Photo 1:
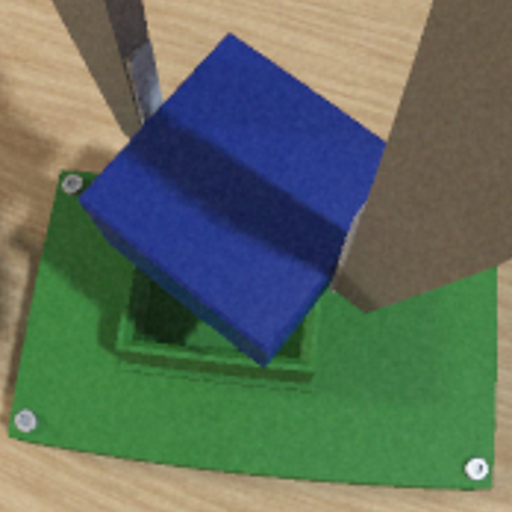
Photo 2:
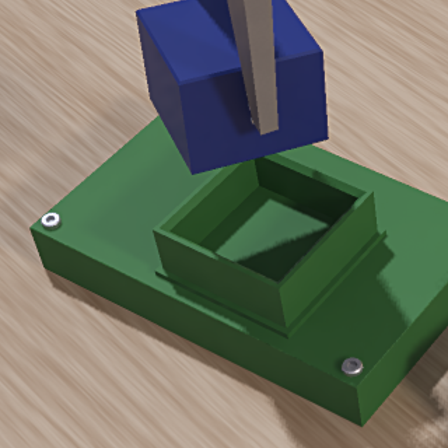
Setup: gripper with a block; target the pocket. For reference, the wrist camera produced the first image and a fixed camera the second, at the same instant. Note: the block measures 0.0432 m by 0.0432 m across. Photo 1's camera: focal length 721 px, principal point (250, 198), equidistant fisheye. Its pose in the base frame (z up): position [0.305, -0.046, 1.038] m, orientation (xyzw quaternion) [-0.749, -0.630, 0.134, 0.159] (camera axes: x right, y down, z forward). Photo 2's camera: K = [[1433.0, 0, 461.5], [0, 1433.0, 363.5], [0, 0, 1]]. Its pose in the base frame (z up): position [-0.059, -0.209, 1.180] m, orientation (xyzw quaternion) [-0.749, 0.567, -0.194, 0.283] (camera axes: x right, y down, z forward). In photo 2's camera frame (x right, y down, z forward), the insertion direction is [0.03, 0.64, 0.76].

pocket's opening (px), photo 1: (226, 266)
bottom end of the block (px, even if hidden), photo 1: (247, 229)
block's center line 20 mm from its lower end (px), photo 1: (247, 201)
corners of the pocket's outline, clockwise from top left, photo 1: (157, 182), (316, 198), (302, 357), (131, 337)
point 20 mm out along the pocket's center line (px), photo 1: (223, 239)
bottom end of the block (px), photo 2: (238, 120)
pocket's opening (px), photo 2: (263, 210)
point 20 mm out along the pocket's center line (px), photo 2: (255, 163)
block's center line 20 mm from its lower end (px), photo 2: (231, 64)
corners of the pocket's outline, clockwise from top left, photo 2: (167, 226), (251, 147), (358, 193), (276, 277)
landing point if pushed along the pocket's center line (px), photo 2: (253, 199)
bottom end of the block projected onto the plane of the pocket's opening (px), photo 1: (248, 276)

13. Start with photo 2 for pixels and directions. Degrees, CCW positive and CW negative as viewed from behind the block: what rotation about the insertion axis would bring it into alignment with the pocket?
32°

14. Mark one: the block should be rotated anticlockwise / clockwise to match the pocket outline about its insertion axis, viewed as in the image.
anticlockwise

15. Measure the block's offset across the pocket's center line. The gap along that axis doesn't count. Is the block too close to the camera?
No.

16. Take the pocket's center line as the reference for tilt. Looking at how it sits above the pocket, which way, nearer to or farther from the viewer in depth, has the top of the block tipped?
Away from the viewer

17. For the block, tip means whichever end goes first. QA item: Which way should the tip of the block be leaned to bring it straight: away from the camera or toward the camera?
The tip should be leaned 5° away from the camera.

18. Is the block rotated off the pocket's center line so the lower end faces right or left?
left

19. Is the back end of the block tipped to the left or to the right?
right

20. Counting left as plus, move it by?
-2.7 mm

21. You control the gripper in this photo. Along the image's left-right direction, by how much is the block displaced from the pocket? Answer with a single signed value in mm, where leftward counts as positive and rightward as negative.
+2.7 mm
